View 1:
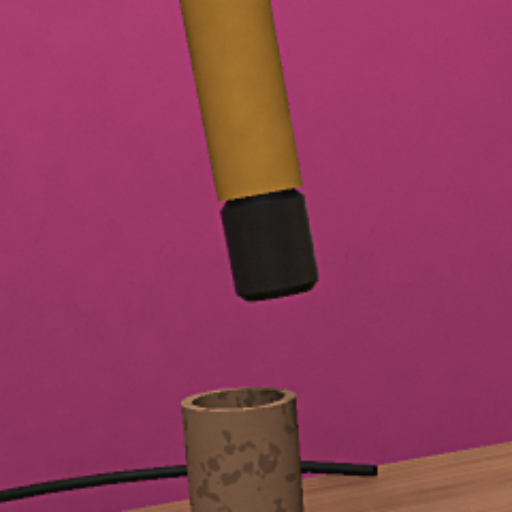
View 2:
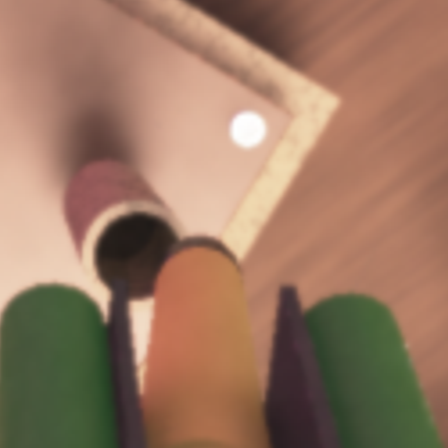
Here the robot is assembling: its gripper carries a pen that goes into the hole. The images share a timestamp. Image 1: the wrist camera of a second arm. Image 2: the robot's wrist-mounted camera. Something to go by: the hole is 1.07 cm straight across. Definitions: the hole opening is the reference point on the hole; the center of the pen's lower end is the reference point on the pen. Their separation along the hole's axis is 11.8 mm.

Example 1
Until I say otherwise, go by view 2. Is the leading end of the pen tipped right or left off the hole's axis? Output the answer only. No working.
Right
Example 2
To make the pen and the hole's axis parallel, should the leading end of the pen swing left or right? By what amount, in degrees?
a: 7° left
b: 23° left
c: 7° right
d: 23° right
a
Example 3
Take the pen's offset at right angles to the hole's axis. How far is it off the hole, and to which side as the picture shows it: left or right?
5.9 mm to the right
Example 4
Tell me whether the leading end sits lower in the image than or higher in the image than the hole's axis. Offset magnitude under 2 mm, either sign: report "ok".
ok
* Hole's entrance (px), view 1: (238, 398)
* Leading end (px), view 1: (279, 295)
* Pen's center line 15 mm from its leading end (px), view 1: (253, 157)
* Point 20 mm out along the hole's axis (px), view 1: (224, 221)
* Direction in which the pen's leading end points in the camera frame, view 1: [0.18, 0.95, 0.24]
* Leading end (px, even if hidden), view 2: (199, 275)
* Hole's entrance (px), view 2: (137, 256)
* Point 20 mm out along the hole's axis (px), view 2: (154, 284)
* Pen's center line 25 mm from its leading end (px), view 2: (200, 315)
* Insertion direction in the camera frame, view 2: [-0.08, -0.07, 0.99]
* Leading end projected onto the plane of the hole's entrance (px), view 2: (187, 258)
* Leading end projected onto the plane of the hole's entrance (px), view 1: (286, 399)
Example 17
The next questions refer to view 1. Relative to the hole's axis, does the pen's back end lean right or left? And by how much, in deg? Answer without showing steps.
Left, 6°
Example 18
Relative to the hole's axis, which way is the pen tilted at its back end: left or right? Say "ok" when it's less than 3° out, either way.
Left
